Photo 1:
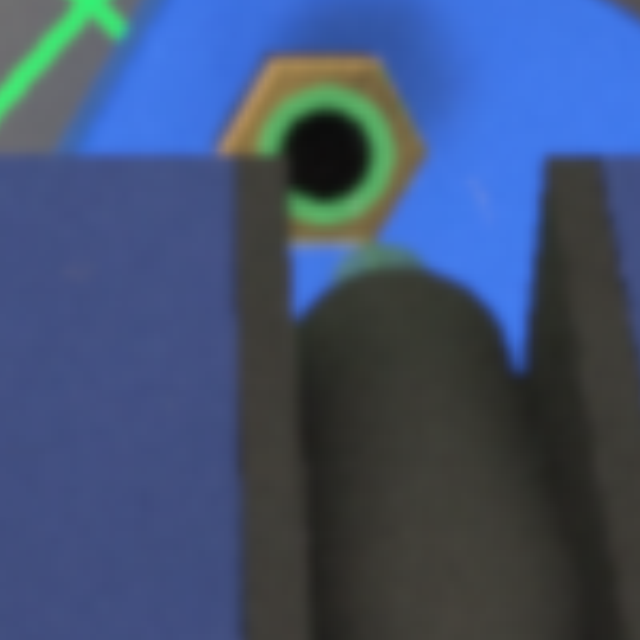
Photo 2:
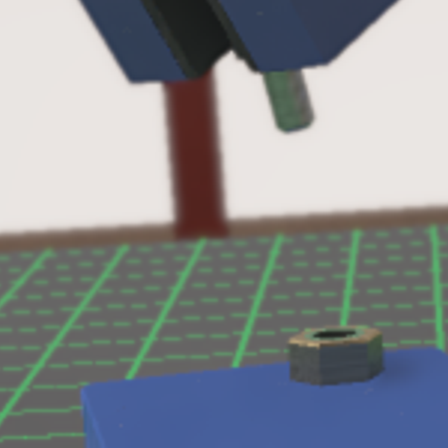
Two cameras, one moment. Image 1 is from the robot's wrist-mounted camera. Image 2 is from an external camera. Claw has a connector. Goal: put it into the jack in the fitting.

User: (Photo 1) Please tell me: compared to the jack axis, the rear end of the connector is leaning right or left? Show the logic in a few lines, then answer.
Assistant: Tip at [380, 288]
30 mm back along its center line: [430, 563]
If it were straight, that would be at [500, 427]
The difference has a component of 63.4 px left
At about 25.39 px/mm, that's 63.4 / 25.39 = 2.5 mm
Its rear end leans asin(2.5 / 30) = 5° that way, so its tip points right
=> Left
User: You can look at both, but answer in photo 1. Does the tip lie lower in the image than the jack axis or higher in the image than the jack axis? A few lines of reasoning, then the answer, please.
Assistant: Tip at [380, 288], jack at [325, 155]
Gap along the axis ≈ 27.8 mm
Pushed straight in, it lands at [308, 204]
Its miss has a component of 49.2 px toward the bottom of the picture
Scale that way ≈ 16.65 px/mm
Offset = 49.2 / 16.65 = 3.0 mm
=> Lower
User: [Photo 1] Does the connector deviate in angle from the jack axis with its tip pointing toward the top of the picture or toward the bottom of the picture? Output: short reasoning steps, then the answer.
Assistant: Tip at [380, 288]
30 mm back along its center line: [430, 563]
If it were straight, that would be at [500, 427]
The difference has a component of 138.3 px toward the bottom of the picture
At about 24.85 px/mm, that's 138.3 / 24.85 = 5.6 mm
Its rear end leans asin(5.6 / 30) = 11° that way, so its tip points toward the top of the picture
=> Up
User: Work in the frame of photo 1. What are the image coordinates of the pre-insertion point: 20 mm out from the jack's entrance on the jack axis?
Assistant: [376, 205]
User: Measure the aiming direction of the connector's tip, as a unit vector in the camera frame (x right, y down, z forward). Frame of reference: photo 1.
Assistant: [0.00, -0.42, 0.91]
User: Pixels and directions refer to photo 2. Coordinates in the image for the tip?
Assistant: [297, 129]
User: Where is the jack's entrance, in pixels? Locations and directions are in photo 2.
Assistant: [334, 334]
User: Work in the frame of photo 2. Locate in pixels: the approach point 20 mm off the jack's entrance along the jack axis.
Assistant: [324, 186]
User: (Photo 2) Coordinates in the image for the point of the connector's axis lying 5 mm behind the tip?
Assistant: [287, 93]
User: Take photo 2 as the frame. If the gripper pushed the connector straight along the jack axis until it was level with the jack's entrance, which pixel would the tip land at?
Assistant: [313, 337]
